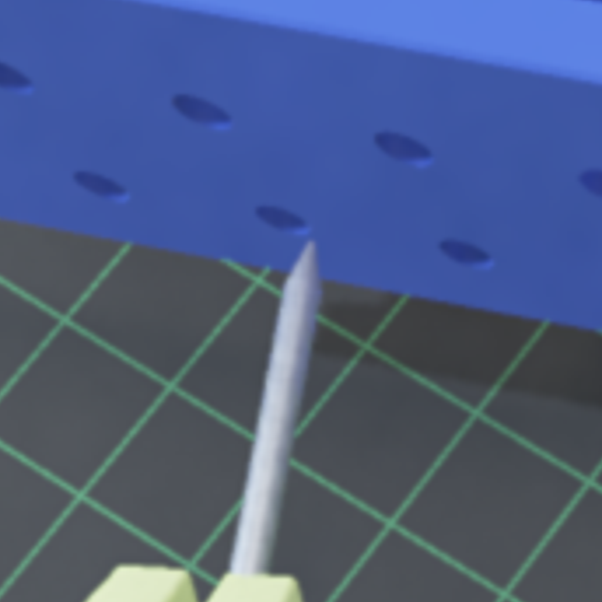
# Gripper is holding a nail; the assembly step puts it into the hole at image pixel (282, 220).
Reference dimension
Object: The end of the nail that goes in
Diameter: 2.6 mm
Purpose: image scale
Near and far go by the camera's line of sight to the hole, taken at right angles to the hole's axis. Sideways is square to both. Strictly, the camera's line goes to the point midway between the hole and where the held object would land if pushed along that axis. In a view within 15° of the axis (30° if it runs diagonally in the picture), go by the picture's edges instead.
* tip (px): (312,242)
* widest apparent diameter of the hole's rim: 58 px
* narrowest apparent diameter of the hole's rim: 20 px
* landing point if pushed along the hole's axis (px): (337,171)

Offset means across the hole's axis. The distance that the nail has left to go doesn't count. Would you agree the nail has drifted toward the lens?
Yes

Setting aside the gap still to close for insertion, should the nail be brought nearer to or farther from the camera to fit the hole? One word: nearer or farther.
farther

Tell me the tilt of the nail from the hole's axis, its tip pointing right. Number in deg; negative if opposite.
-7.4

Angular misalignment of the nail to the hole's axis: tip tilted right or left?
left
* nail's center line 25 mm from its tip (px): (254,548)
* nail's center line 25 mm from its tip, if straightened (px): (207,538)
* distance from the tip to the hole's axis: 13.7 mm
